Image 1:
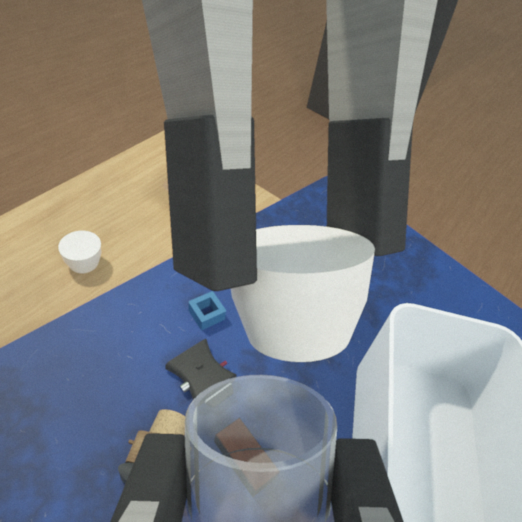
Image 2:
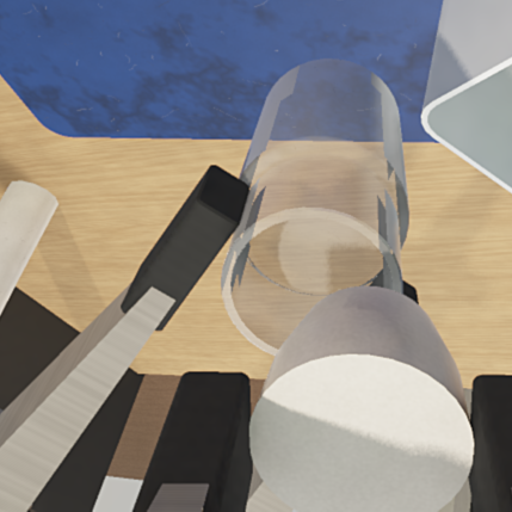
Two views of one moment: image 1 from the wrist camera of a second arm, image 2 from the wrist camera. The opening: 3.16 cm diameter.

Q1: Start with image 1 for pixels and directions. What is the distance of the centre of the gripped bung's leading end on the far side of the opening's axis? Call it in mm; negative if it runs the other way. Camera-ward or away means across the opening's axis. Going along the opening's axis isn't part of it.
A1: +8

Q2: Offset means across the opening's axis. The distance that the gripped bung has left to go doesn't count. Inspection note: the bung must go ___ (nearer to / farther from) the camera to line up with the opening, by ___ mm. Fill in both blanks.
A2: Nearer to, 8 mm

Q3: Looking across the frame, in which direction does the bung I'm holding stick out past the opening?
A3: To the right.

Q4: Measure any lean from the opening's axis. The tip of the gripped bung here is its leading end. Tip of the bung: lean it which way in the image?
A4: Left

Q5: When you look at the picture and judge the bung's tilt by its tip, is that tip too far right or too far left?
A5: The tip is too far right.

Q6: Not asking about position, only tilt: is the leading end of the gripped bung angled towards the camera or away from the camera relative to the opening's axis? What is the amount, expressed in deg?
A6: Away, 3°

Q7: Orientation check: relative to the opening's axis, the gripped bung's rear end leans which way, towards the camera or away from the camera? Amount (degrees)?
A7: Towards, 3°

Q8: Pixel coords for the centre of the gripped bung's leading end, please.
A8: (298, 333)

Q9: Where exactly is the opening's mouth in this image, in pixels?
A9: (260, 414)

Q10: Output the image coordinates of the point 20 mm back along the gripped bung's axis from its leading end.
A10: (299, 255)

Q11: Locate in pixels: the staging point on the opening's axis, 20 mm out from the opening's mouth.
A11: (262, 338)

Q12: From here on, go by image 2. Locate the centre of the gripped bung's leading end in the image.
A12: (368, 345)

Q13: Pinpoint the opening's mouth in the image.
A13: (311, 289)

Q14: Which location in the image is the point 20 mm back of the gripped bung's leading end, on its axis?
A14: (361, 435)

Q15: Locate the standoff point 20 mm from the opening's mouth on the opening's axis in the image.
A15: (303, 358)

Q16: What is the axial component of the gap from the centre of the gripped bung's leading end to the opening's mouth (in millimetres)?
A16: 18 mm

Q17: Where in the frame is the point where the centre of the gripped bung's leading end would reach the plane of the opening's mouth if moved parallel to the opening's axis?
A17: (368, 285)

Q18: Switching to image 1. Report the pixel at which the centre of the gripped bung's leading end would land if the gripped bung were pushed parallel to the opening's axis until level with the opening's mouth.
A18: (295, 397)
